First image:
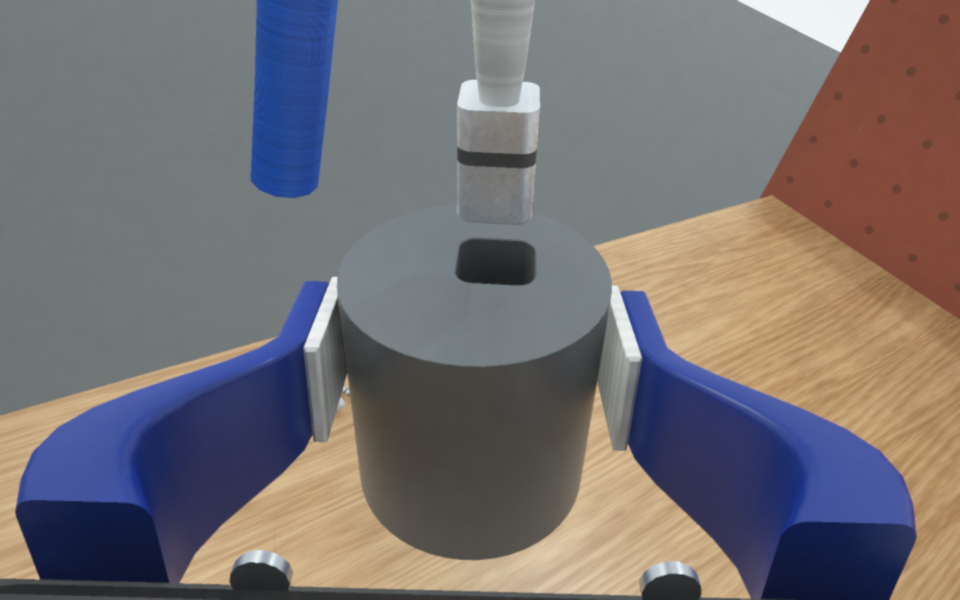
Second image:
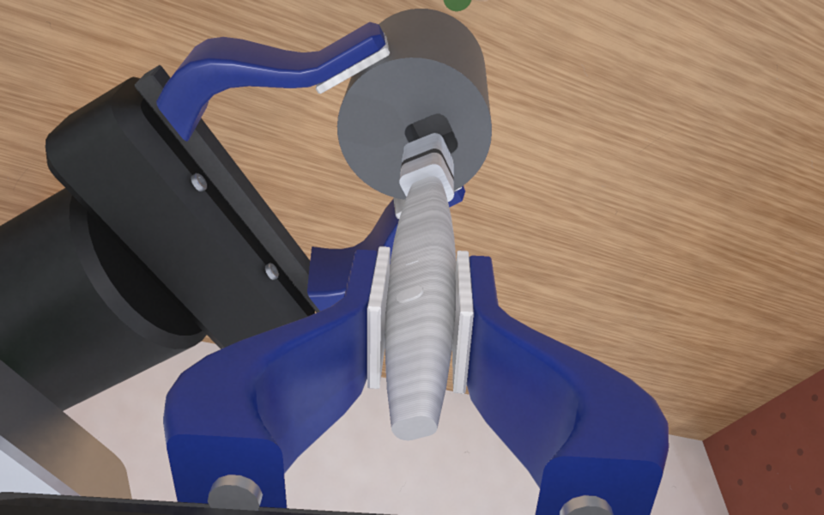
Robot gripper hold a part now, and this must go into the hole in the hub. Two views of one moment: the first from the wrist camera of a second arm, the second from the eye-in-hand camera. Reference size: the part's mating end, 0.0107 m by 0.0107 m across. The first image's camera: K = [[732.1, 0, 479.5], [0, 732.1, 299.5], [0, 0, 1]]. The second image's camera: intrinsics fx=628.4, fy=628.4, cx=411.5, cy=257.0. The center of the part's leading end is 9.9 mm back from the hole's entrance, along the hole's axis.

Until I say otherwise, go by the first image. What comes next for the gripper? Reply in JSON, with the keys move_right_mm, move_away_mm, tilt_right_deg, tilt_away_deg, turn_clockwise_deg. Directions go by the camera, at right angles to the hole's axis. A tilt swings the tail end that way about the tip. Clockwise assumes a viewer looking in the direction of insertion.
{"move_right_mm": 0.5, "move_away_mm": 0.2, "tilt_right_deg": 0, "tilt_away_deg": -1, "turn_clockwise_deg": 0}

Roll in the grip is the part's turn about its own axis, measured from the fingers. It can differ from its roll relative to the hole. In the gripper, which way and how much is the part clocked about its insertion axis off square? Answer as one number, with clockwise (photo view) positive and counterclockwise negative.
-27°

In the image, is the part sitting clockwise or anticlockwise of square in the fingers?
anticlockwise
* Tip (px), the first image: (495, 205)
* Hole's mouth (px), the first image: (496, 260)
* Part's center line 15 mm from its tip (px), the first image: (499, 108)
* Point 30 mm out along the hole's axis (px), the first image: (504, 70)
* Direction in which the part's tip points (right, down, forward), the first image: [-0.02, 0.80, 0.60]
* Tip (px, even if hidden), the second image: (428, 155)
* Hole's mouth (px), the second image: (431, 139)
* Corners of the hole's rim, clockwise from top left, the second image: (401, 128), (443, 111), (460, 149), (420, 165)
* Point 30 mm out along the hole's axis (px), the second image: (427, 197)
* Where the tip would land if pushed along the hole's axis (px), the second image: (429, 138)
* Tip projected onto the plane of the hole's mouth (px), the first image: (493, 261)
